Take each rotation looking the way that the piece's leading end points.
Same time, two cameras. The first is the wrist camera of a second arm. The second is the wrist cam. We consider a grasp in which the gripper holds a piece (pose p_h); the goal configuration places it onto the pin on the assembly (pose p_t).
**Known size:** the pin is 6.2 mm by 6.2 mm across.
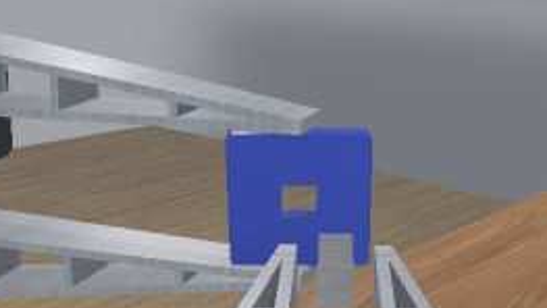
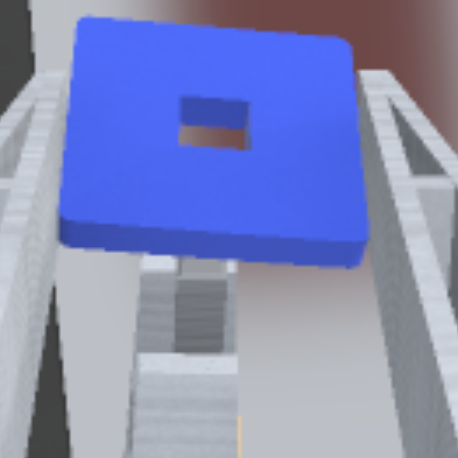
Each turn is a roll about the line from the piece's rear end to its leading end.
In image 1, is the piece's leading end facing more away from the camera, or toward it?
toward
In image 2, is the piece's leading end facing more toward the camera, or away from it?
away
